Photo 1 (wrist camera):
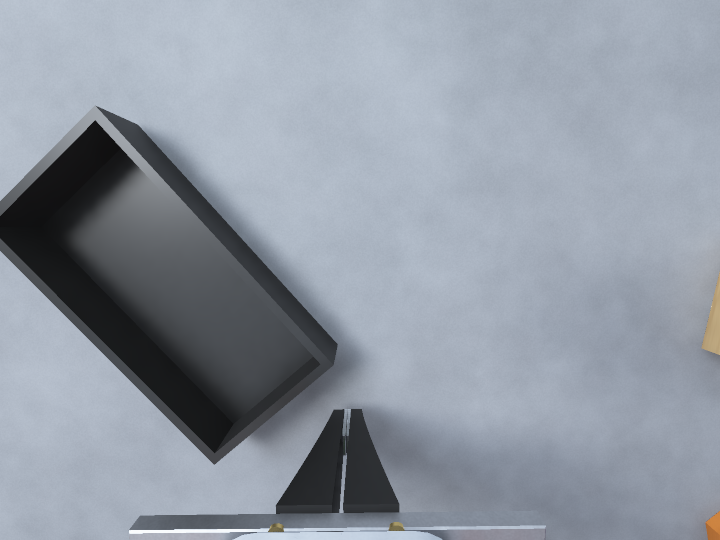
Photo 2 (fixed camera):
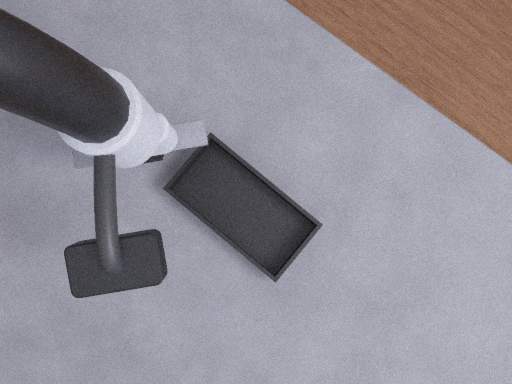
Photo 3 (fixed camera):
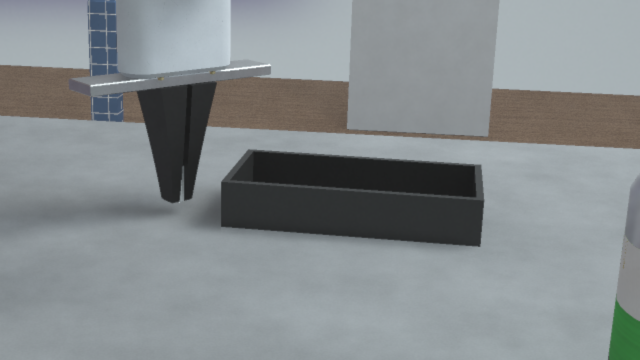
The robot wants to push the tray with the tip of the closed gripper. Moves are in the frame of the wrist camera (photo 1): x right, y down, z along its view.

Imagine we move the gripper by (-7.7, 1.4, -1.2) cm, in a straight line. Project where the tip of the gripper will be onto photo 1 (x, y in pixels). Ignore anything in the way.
(182, 458)

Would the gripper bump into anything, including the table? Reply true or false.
true
